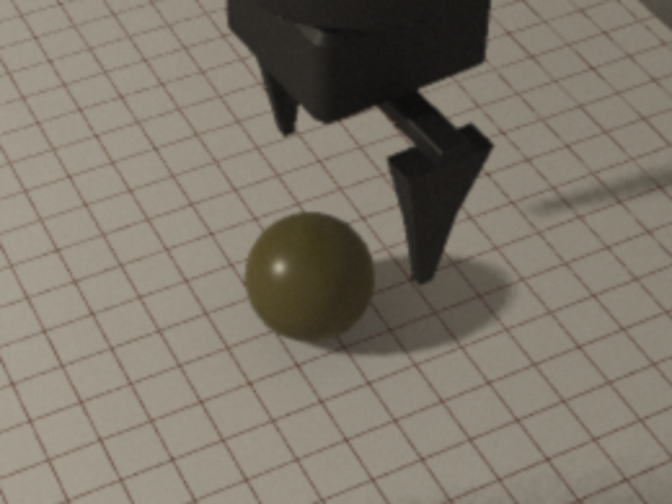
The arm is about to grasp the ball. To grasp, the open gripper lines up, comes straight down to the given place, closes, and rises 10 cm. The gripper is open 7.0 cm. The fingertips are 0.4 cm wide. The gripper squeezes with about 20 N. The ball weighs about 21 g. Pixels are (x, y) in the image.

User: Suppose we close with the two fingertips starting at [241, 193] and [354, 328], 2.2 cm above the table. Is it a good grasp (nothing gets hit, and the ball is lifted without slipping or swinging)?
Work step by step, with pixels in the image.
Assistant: Way in: clear.
The fingers overlap it by 1.9 cm from their tips.
Width at the pads: 3.9 cm
Once gripped, the pads press on it about 10° from head-on.
Weight: about 21 g
Center of mass: [309, 277], 0.1 cm horizontally from the middle of where it's gripped
The pads can hold that.
Answer: Yes.
